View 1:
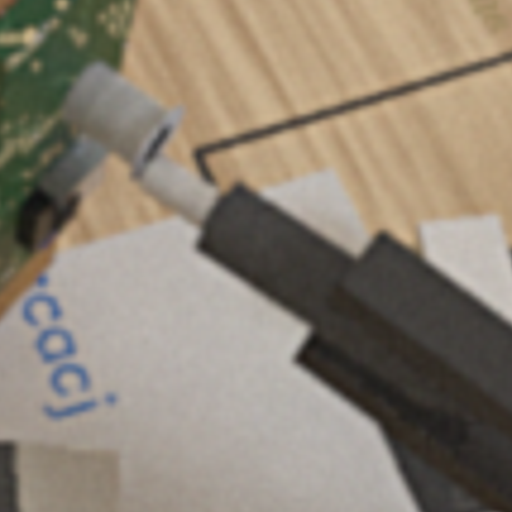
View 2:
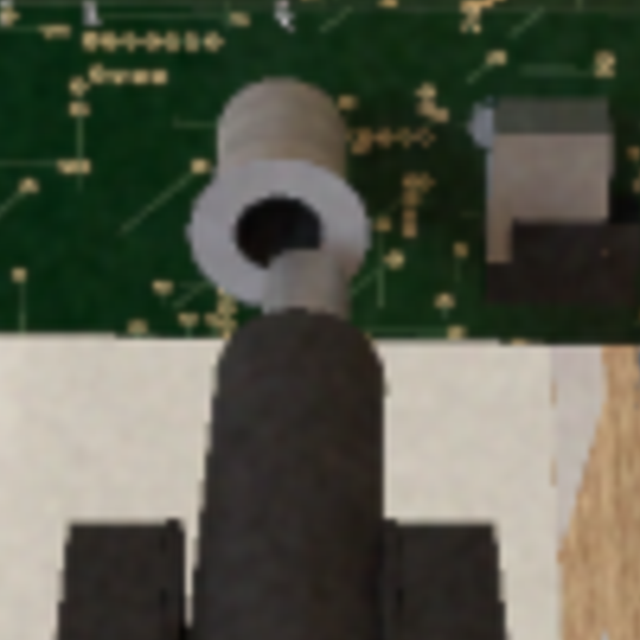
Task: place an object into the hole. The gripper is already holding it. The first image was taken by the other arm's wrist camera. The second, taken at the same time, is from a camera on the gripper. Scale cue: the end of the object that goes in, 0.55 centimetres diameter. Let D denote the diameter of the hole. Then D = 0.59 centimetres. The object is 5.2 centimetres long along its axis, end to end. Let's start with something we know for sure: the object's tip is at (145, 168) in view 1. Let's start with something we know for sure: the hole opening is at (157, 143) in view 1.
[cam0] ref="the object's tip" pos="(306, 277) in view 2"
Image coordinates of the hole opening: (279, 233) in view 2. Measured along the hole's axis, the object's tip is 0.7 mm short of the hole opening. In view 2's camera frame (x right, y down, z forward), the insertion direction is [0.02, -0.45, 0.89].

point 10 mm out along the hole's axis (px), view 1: (220, 187)
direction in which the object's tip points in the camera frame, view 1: [-0.77, -0.52, 0.37]
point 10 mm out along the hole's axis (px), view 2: (276, 326)
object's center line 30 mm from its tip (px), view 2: (287, 589)
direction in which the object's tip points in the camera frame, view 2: [0.04, -0.43, 0.90]
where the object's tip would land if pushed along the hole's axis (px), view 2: (306, 270)
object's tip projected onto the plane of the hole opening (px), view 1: (141, 165)
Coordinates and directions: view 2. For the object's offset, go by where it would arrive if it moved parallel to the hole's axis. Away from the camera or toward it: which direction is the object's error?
Away from the camera.
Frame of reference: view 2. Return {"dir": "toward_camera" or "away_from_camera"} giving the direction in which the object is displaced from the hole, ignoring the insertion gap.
{"dir": "away_from_camera"}
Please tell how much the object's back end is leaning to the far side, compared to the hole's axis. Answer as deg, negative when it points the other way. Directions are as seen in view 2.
-1
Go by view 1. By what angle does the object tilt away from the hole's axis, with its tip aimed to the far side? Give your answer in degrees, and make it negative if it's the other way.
1
